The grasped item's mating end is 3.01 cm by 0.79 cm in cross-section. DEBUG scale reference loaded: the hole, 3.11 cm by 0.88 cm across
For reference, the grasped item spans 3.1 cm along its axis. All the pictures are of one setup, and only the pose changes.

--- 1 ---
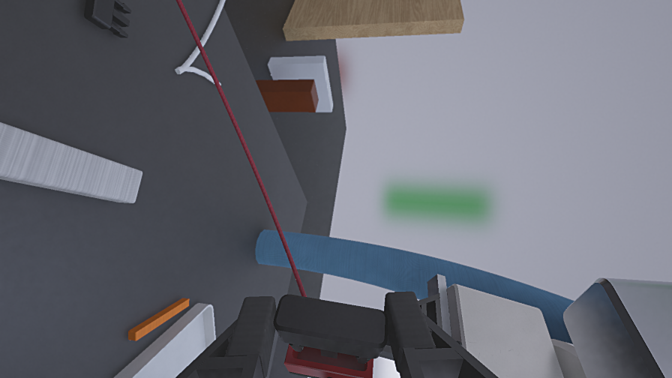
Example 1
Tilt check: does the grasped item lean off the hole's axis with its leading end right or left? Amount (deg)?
0°

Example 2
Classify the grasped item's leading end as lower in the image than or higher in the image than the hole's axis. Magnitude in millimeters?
0 mm

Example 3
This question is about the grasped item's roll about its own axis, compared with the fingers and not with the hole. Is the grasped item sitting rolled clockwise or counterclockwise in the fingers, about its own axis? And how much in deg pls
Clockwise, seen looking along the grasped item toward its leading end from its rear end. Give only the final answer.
11° clockwise

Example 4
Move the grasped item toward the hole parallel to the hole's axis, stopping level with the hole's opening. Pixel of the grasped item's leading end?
[331, 353]

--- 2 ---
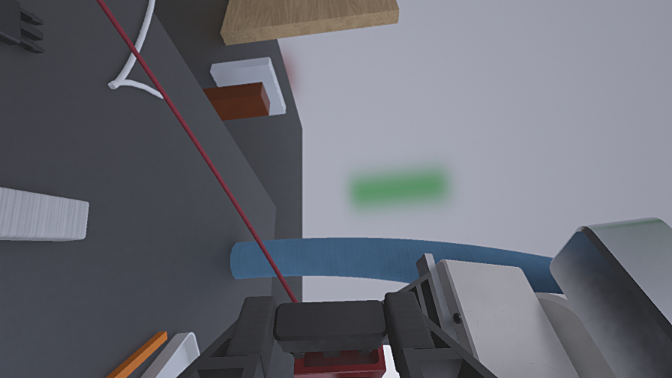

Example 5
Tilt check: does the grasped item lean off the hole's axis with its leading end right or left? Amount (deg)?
1° left

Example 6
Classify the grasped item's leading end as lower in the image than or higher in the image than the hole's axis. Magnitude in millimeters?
1 mm higher

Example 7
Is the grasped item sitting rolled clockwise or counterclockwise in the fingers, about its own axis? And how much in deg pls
0°

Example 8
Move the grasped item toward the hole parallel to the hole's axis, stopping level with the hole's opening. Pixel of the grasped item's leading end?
[331, 350]

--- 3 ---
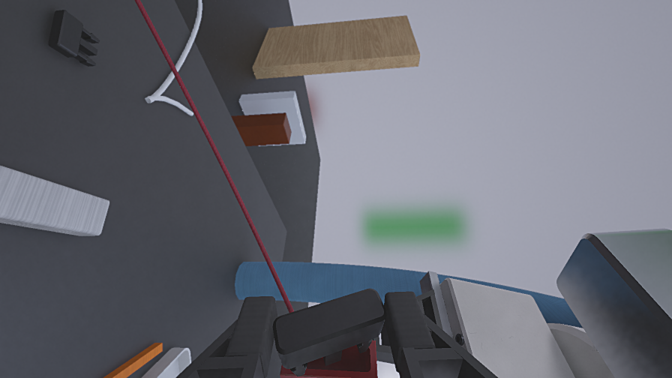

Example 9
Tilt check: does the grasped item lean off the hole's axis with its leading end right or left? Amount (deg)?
1° left

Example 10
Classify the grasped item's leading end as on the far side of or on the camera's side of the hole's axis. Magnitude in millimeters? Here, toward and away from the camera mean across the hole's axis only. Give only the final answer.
0 mm

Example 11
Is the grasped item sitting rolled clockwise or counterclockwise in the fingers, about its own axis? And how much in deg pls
16° counterclockwise

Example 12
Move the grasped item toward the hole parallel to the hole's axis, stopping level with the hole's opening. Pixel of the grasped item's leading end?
[330, 355]

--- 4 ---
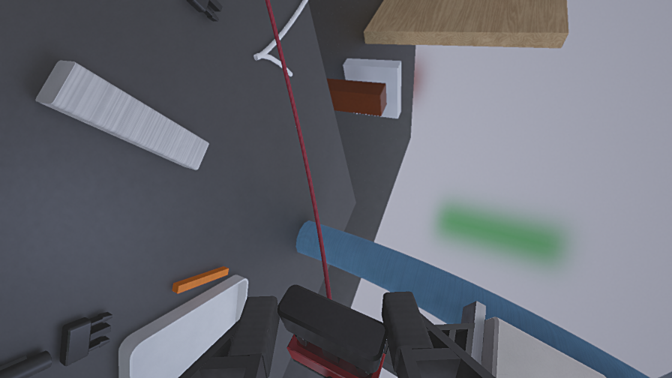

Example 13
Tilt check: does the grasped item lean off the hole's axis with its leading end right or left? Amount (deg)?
2° right

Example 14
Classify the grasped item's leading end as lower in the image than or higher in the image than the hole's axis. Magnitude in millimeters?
0 mm

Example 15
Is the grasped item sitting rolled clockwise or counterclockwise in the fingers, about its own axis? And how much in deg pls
27° clockwise

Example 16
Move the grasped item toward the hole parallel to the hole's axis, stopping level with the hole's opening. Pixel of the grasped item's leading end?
[335, 350]

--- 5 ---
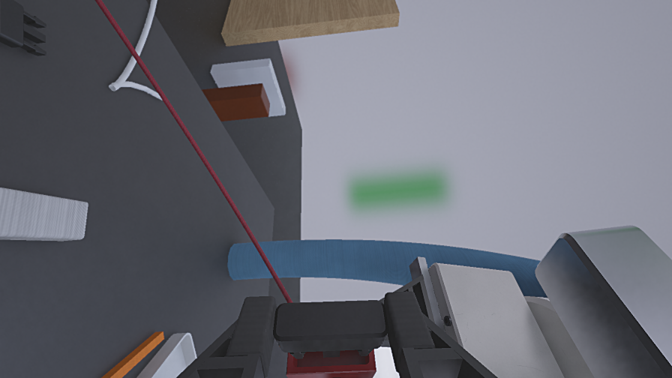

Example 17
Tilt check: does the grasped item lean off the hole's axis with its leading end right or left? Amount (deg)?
0°

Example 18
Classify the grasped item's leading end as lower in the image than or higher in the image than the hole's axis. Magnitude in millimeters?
0 mm

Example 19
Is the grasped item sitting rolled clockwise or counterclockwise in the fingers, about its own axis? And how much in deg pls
0°

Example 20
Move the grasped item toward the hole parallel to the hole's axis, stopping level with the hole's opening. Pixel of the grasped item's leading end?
[331, 352]

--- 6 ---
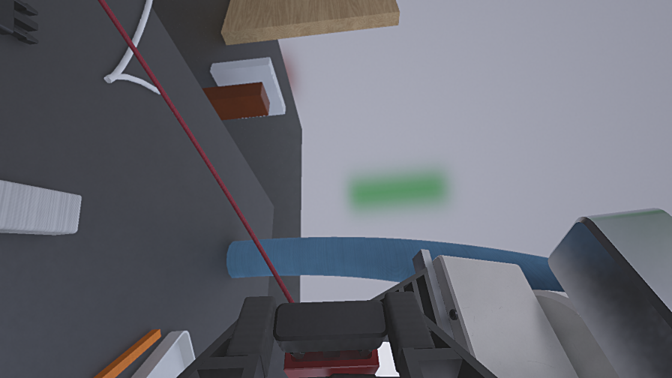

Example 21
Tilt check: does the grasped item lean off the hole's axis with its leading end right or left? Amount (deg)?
0°

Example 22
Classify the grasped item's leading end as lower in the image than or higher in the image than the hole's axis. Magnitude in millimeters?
0 mm

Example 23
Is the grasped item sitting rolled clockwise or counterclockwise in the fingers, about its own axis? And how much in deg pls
0°

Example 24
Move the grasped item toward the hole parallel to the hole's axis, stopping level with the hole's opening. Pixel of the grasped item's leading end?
[331, 347]

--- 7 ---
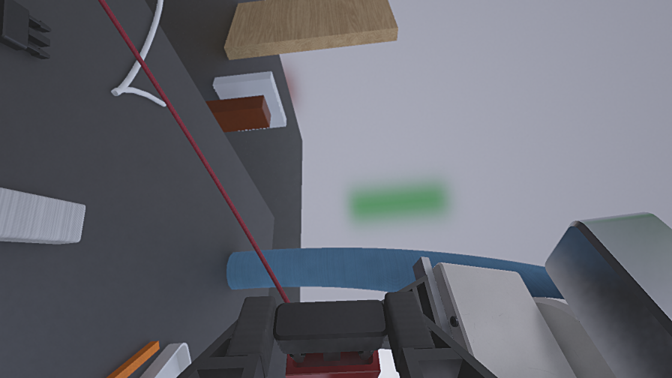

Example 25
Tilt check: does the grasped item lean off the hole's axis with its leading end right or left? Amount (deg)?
0°

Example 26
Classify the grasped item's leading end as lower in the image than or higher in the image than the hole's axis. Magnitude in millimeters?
0 mm

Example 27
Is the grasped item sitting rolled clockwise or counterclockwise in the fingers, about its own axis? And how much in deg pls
0°

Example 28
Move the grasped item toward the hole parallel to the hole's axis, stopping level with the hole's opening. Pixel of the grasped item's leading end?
[331, 352]

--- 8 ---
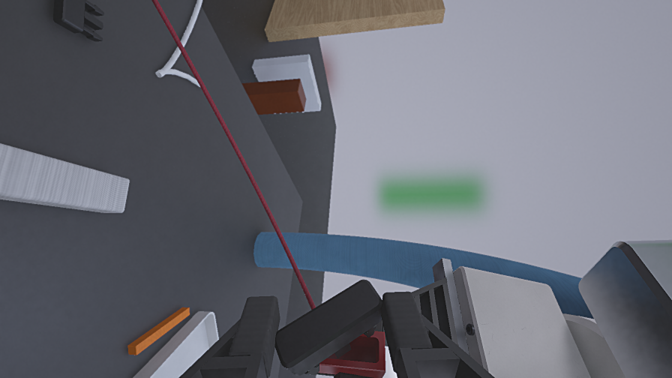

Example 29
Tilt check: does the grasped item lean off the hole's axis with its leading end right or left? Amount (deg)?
5° right

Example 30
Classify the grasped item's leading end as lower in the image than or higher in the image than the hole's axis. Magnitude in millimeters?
0 mm

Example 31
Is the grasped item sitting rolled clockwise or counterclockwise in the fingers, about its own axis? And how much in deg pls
27° counterclockwise

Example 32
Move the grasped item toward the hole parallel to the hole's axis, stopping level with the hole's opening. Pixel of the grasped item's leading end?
[339, 346]
